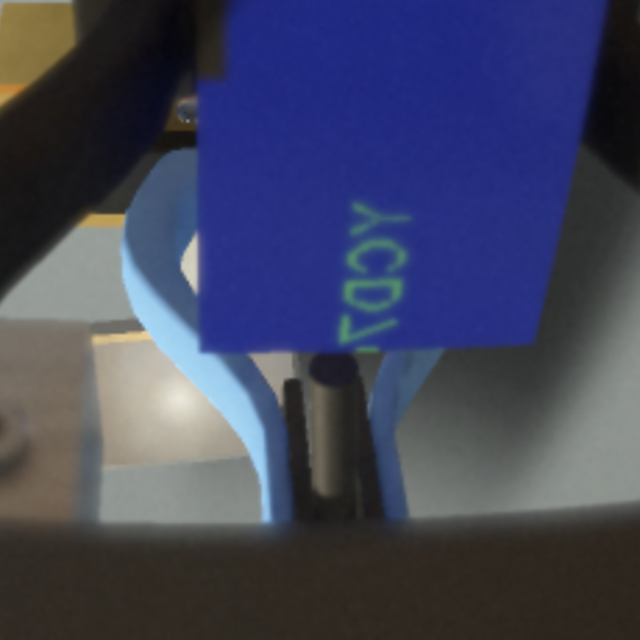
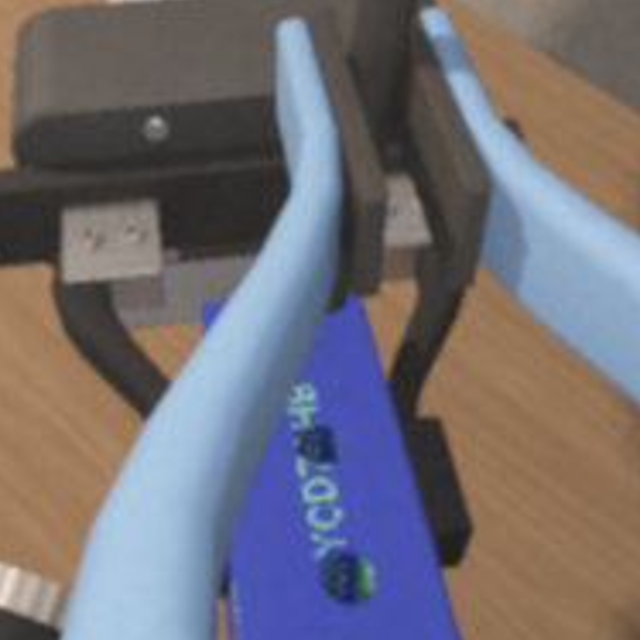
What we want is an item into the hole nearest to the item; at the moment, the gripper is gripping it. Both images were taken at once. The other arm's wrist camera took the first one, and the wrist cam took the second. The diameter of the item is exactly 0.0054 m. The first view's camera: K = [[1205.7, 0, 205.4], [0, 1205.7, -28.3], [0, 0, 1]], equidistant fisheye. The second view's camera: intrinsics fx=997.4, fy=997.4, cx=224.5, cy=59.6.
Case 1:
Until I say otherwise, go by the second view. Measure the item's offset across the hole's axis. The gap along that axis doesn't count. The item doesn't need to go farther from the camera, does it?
No, it doesn't.
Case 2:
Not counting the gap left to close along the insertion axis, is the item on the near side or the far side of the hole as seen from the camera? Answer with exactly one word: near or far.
far
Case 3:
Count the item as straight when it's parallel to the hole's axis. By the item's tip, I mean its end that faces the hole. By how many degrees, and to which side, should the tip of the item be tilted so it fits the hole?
5.7° to the right
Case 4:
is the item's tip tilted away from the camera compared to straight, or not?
yes
